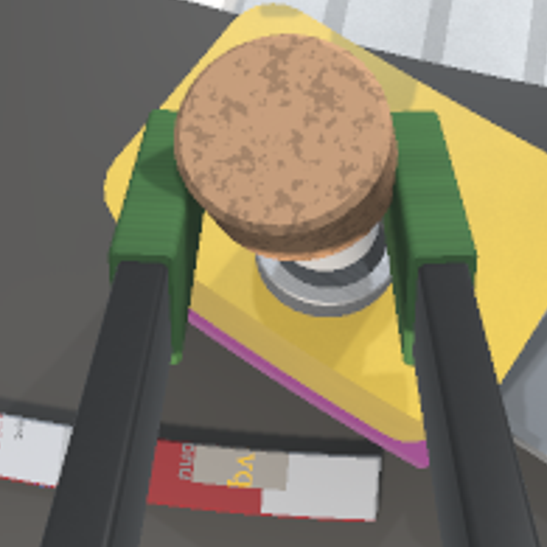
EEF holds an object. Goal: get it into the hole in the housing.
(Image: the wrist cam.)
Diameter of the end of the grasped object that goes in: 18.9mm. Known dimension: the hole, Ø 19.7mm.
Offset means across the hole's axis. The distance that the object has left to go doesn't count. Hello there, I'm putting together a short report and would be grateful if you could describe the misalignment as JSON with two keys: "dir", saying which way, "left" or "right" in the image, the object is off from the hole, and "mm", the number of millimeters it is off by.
{"dir": "left", "mm": 0.9}
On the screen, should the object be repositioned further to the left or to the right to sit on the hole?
It should be repositioned further to the right.
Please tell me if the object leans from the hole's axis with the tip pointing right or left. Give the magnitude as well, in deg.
Right, 8°
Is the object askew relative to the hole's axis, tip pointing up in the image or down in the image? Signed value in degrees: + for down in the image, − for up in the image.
0
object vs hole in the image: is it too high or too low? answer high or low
low
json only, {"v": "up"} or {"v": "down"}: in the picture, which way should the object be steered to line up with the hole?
{"v": "up"}
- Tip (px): x=326, y=222
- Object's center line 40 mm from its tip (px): x=288, y=145
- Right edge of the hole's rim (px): x=388, y=231
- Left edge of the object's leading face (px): x=274, y=224
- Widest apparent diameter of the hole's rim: 118 px
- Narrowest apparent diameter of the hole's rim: 108 px
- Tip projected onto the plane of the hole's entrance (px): x=324, y=241
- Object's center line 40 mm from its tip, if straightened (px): x=335, y=142
